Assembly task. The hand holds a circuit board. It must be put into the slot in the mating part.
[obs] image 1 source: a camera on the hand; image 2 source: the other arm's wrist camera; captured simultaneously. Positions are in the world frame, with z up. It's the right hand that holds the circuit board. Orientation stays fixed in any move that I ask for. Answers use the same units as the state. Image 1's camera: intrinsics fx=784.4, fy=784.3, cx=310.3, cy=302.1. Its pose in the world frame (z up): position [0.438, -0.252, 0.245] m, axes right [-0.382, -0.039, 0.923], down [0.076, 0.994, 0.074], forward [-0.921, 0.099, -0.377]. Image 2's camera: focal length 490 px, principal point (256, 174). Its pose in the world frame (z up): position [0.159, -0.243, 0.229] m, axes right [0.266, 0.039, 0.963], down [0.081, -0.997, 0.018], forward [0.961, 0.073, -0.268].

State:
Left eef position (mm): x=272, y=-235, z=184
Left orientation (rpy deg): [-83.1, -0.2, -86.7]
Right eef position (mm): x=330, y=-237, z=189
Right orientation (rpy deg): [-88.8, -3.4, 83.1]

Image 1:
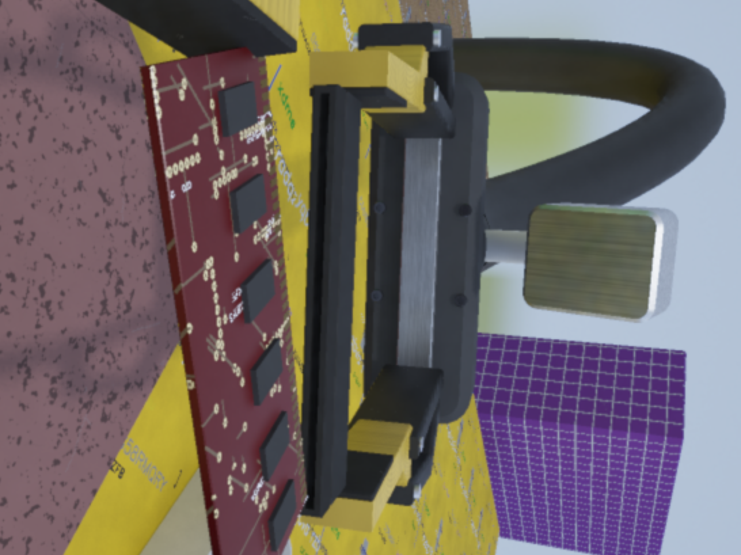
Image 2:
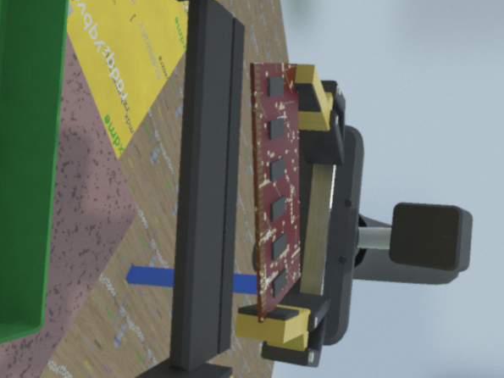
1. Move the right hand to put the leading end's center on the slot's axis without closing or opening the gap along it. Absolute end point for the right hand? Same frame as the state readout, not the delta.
x=330, y=-233, z=190
